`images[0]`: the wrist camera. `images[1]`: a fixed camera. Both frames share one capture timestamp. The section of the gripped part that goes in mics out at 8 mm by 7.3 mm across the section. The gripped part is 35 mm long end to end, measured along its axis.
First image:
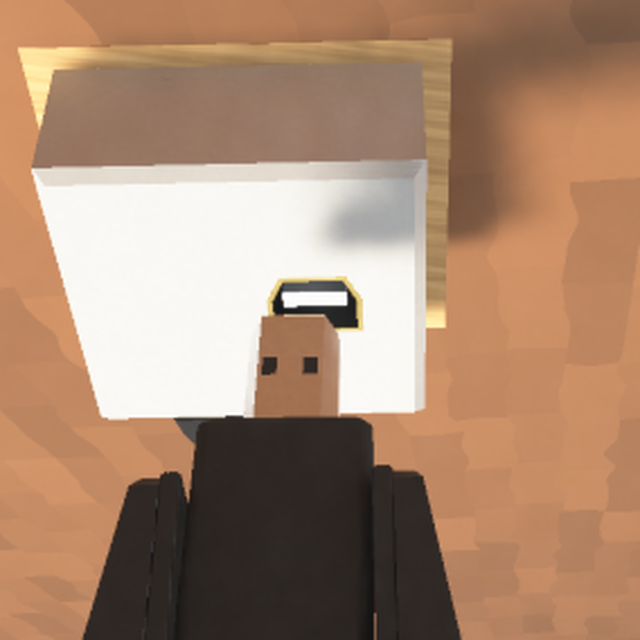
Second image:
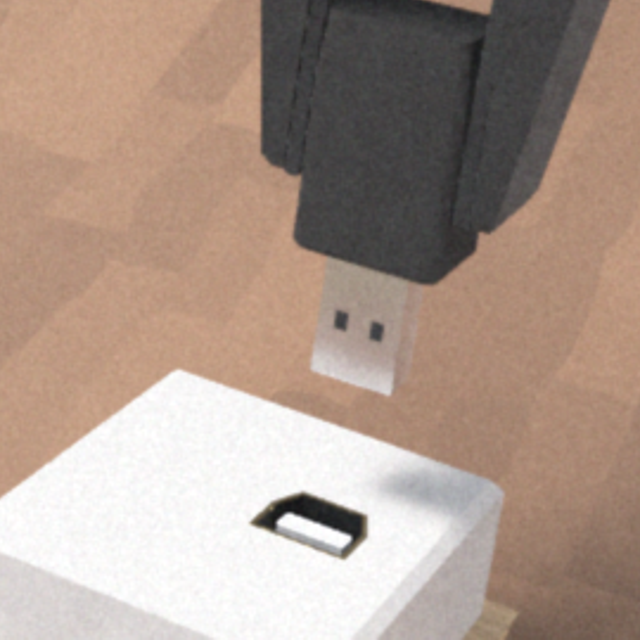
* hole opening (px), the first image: (314, 305)
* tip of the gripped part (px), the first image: (295, 338)
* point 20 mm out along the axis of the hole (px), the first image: (310, 479)
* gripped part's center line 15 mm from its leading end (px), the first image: (286, 483)
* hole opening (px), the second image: (315, 522)
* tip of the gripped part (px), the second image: (365, 370)
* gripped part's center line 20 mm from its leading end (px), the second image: (396, 167)
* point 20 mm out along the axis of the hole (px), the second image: (349, 319)
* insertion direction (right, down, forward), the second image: [-0.14, 0.96, 0.25]
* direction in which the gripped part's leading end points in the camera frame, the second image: [-0.12, 0.96, 0.24]
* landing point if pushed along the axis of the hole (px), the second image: (347, 478)
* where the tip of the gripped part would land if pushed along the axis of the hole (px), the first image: (299, 244)
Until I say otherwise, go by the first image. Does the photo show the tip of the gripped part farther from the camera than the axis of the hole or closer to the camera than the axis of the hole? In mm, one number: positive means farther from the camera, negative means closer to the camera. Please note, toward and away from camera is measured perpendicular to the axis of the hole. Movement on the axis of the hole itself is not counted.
-9
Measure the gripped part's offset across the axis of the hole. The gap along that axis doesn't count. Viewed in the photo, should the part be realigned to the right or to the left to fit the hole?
Right
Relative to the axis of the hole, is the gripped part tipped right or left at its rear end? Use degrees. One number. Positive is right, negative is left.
-1.1
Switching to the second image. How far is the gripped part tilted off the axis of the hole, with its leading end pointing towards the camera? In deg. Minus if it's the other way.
0.9
